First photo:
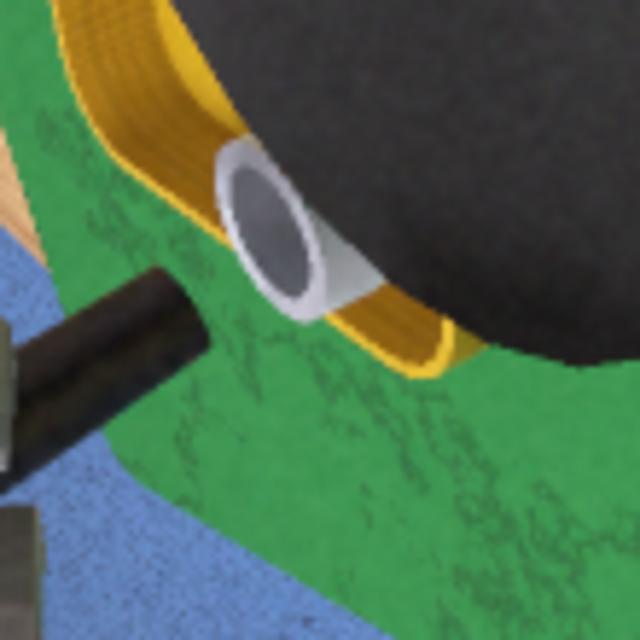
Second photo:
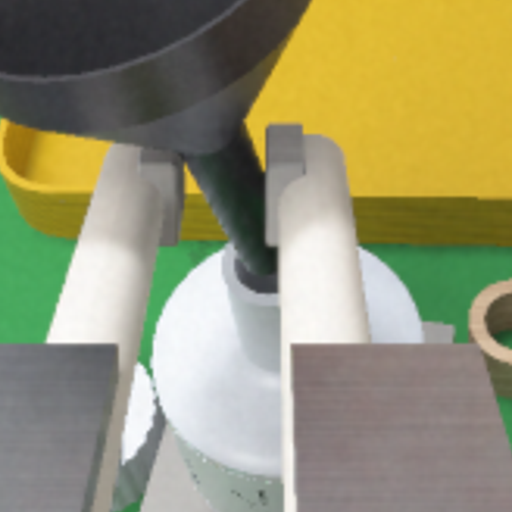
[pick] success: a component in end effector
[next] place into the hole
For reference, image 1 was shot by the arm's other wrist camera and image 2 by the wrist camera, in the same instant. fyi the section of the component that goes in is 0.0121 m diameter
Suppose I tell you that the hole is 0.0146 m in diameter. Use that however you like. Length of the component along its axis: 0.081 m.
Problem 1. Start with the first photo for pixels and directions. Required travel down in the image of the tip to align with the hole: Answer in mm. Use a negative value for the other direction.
-3
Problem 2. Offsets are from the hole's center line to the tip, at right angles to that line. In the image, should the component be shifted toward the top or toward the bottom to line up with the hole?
Toward the top
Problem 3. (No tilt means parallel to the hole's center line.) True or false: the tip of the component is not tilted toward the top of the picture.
False
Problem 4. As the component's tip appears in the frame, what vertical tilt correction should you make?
Tip tilted down
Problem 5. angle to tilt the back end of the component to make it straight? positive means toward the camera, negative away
+5°
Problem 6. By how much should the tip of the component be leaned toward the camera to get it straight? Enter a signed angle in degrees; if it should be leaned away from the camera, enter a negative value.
-5°
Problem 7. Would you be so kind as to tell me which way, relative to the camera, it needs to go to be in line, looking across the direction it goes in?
Away from the camera
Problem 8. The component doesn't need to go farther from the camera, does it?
Yes, it does.
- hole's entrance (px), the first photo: [268, 232]
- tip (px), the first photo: [181, 308]
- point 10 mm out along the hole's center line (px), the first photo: [185, 272]
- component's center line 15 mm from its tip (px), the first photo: [50, 393]
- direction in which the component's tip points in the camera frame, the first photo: [0.82, -0.48, 0.31]
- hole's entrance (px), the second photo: [270, 262]
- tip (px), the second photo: [267, 253]
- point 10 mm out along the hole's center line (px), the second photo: [264, 234]
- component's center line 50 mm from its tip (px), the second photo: [182, 76]
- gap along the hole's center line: 15 mm
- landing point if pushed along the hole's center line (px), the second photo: [275, 294]
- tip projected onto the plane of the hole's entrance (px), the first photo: [307, 246]
